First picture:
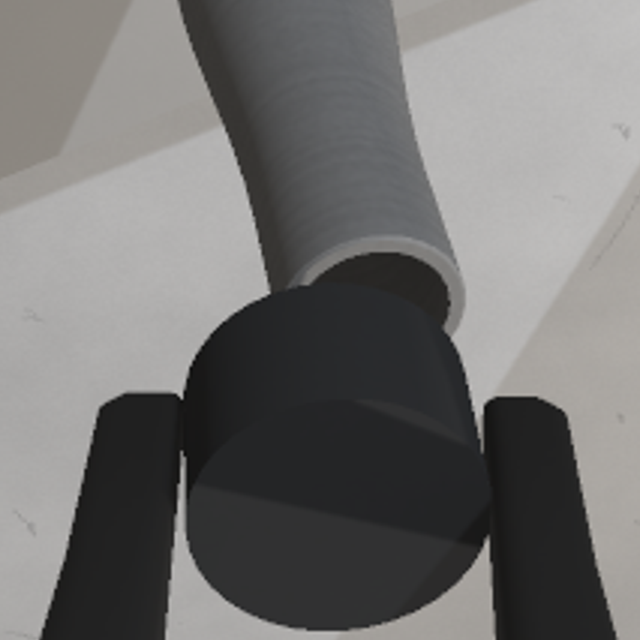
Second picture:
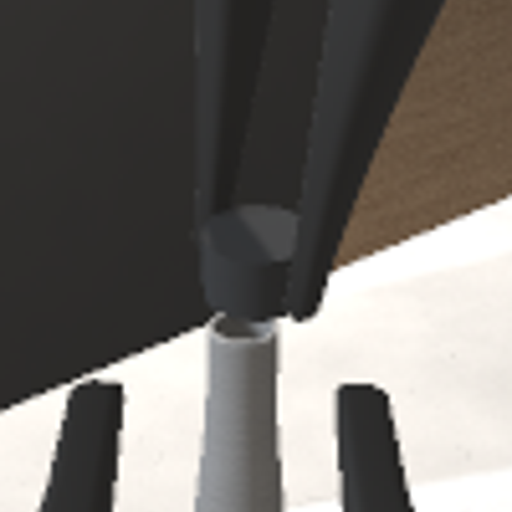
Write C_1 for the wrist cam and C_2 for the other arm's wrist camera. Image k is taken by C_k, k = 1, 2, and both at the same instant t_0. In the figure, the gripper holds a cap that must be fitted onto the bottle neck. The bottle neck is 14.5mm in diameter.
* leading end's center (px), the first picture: x=325, y=397
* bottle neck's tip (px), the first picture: x=373, y=313
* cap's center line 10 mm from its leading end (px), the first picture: x=336, y=490
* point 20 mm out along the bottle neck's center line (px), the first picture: x=426, y=504
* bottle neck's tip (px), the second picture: x=243, y=326
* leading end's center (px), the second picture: x=256, y=291
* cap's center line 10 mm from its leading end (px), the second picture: x=256, y=247
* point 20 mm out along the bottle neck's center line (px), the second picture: x=244, y=234
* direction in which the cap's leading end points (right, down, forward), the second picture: [-0.02, 0.79, 0.62]
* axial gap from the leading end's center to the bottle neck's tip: 10.4 mm
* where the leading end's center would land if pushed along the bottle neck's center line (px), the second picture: x=254, y=339
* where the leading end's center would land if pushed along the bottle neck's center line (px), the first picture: x=303, y=303
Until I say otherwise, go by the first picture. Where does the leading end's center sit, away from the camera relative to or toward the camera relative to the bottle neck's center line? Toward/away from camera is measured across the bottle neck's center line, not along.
toward
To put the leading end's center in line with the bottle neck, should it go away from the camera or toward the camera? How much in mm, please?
away, 2.8 mm
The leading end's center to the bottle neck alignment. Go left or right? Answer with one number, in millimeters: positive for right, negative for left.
4.9
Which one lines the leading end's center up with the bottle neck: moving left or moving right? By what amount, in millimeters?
right, 4.9 mm
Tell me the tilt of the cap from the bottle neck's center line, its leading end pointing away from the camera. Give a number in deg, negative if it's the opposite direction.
7
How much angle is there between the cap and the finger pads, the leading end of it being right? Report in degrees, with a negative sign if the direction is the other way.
-5
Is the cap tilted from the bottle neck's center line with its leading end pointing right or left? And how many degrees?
right, 4 degrees
